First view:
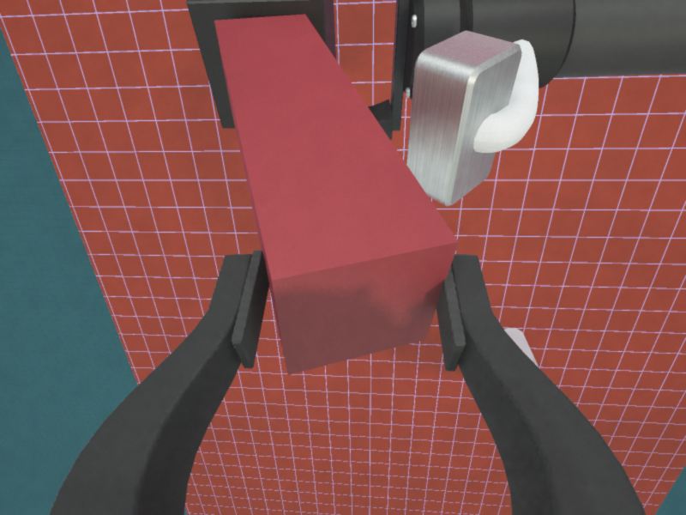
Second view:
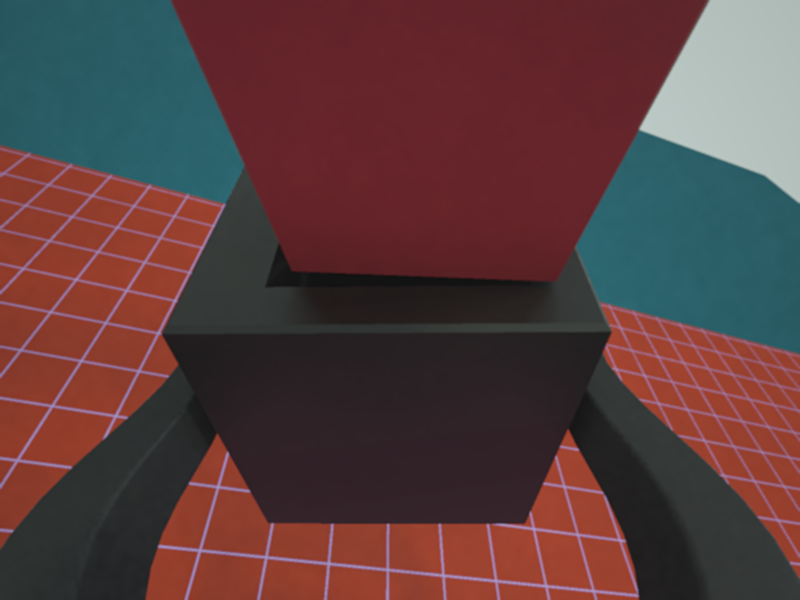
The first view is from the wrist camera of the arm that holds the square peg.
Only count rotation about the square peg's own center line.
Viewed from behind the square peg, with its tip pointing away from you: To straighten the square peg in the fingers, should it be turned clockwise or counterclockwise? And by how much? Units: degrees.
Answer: 4° counterclockwise
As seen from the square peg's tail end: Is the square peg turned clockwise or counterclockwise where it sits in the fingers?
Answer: Clockwise
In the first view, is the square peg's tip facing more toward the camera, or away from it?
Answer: Away
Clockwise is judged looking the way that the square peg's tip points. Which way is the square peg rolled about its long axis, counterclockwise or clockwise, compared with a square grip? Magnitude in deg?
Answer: 4° clockwise
